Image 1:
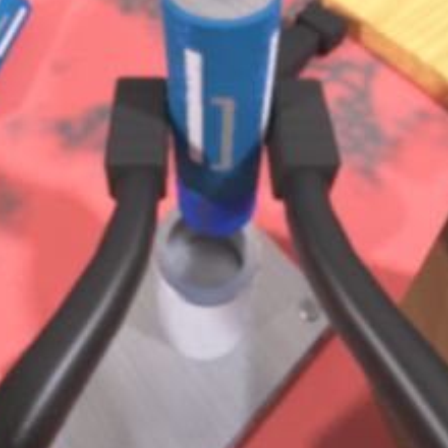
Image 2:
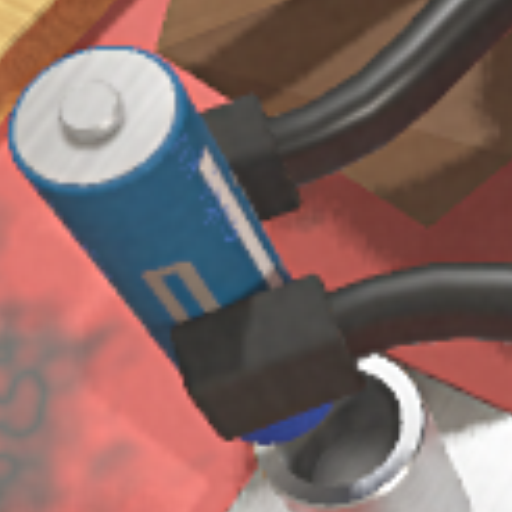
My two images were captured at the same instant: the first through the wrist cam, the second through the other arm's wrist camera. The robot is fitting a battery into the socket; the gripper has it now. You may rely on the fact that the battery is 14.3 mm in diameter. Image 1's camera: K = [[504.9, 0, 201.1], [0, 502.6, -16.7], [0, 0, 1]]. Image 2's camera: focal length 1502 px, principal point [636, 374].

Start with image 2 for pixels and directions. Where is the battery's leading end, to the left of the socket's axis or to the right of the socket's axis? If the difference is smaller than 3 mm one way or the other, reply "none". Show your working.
Tip at [275, 385], socket at [338, 426]
Gap along the axis ≈ 10.7 mm
Pushed straight in, it lands at [302, 426]
Its miss has a component of 35.8 px to the left
Scale that way ≈ 8.56 px/mm
Offset = 35.8 / 8.56 = 4.2 mm
Final answer: Left
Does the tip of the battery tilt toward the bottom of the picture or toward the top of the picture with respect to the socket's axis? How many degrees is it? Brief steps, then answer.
Tip at [275, 385]
50 mm back along its center line: [94, 115]
If it were straight, that would be at [92, 104]
The difference has a component of 11.2 px toward the bottom of the picture
At about 10.51 px/mm, that's 11.2 / 10.51 = 1.1 mm
Its tail end leans asin(1.1 / 50) = 1° that way, so its tip points toward the top of the picture
Final answer: Up, 1 deg
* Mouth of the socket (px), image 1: [206, 245]
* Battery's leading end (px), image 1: [216, 196]
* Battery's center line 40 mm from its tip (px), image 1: [220, 41]
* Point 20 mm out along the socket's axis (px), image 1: [209, 191]
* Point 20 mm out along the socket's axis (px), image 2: [289, 344]
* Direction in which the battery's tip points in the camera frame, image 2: [0.07, 0.43, 0.90]
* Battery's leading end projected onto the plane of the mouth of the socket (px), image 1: [214, 224]
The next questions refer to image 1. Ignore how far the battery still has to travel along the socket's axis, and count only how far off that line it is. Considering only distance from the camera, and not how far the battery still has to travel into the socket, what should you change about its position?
Move it closer to the camera
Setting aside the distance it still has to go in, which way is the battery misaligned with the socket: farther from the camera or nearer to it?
Farther
